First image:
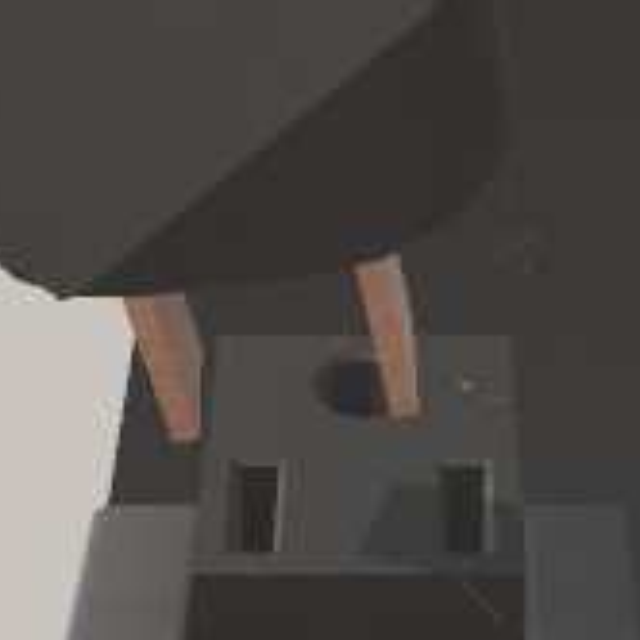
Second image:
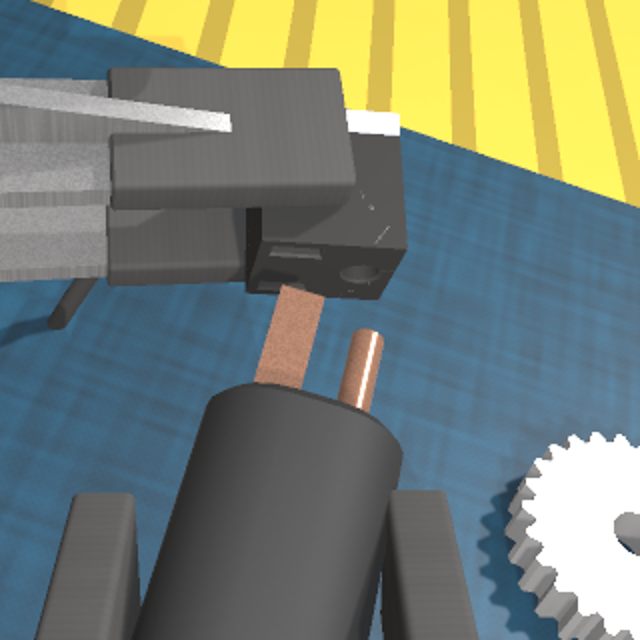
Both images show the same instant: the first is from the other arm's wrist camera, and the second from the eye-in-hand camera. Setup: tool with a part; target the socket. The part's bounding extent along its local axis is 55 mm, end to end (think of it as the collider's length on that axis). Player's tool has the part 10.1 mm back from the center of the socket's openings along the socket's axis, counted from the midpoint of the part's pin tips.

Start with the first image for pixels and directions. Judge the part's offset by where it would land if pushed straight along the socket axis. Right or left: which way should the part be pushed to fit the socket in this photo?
It should be pushed to the right.

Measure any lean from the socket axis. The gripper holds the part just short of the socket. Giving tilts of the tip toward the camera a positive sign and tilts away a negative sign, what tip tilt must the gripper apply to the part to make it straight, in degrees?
+15°

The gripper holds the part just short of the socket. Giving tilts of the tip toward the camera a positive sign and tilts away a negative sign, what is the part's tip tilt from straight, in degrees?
-15°

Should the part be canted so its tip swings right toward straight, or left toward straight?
Left

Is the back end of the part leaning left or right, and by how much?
Left, 8°

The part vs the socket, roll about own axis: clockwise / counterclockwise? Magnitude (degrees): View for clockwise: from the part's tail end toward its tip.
2° counterclockwise
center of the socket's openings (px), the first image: (362, 445)
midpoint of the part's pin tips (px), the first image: (295, 313)
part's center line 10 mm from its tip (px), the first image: (266, 208)
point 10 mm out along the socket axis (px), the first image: (360, 315)
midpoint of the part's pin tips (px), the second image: (330, 324)
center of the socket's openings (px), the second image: (323, 272)
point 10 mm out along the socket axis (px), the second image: (324, 333)
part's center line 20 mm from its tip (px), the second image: (298, 447)
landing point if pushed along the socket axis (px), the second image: (328, 261)
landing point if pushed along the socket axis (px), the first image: (298, 445)
